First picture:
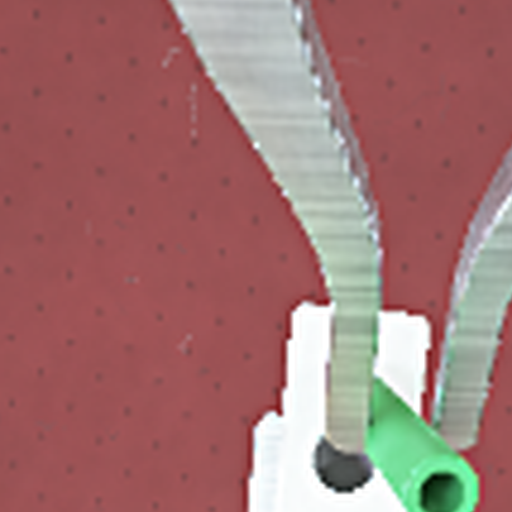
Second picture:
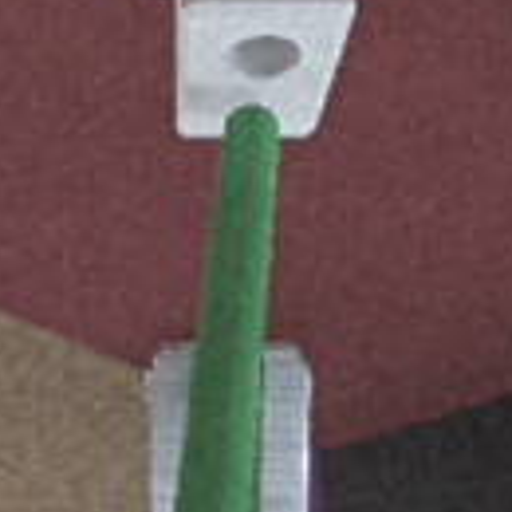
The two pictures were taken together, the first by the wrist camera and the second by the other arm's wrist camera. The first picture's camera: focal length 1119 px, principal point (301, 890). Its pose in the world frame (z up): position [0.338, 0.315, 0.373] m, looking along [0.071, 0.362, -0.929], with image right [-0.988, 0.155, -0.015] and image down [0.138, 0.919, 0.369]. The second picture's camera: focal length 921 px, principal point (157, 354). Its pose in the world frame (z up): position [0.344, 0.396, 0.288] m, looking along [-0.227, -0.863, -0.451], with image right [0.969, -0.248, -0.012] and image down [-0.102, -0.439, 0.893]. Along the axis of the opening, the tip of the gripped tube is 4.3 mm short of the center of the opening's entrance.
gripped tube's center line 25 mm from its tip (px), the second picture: (235, 281)
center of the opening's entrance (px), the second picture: (262, 59)
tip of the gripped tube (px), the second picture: (251, 126)
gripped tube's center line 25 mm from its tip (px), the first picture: (385, 426)
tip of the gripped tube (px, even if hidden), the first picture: (356, 391)
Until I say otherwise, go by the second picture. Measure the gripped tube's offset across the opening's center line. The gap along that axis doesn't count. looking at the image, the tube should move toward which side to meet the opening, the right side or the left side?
the right side
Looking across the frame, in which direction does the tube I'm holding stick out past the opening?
To the left.
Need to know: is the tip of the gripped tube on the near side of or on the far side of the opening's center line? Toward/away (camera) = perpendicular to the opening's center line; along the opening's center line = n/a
far side
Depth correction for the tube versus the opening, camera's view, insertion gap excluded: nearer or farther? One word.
nearer
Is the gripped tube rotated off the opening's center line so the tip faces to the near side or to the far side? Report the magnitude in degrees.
23° to the far side
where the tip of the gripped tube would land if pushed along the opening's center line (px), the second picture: (251, 94)
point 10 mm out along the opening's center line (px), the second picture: (265, 139)
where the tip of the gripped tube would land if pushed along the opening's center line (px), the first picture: (355, 400)
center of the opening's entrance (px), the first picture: (345, 459)
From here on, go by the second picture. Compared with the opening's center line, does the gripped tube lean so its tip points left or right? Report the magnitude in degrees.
5° right
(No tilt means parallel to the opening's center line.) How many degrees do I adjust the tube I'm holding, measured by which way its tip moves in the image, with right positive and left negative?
-5°
